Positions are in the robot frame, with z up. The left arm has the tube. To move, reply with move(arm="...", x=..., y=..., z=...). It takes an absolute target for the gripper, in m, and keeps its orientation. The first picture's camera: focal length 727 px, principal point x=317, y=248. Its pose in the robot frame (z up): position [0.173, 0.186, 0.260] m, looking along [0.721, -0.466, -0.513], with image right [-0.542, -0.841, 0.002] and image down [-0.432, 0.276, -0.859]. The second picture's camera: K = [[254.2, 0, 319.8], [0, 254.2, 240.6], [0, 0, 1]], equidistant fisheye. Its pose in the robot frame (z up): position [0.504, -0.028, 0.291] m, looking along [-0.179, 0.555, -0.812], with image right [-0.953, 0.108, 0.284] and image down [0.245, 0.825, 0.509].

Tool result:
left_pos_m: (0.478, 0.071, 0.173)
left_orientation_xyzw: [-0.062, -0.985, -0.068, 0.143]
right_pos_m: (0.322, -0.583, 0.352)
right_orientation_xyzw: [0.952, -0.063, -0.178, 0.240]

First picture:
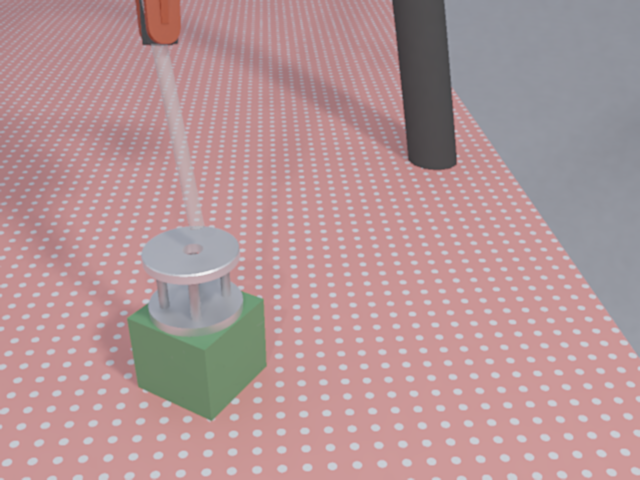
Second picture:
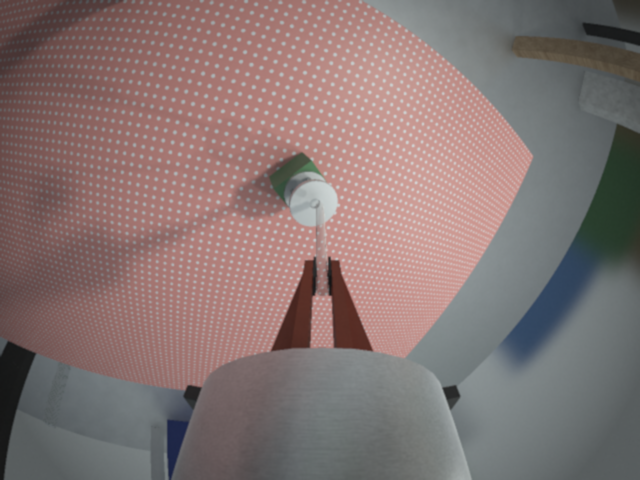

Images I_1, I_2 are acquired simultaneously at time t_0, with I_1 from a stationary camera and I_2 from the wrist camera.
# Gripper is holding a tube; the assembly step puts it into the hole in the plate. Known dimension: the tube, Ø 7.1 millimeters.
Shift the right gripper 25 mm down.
move(arm="right", x=0.322, y=-0.583, z=0.327)
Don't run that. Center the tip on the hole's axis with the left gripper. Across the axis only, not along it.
move(arm="left", x=0.479, y=0.074, z=0.173)
